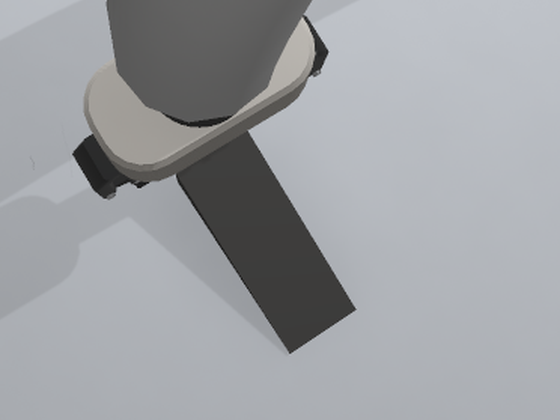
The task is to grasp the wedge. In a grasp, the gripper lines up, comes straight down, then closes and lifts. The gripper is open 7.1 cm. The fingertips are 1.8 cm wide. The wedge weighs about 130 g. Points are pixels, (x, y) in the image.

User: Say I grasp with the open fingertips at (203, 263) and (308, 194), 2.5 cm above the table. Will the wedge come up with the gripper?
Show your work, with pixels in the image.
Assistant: Way in: clear.
The fingers overlap it by 0.8 cm from their tips.
Width at the pads: 4.5 cm
Once gripped, the pads press on it head-on.
Weight: about 130 g
Center of mass: (250, 217), 0.8 cm horizontally from the middle of where it's gripped
The pads can hold that.
Answer: Yes.
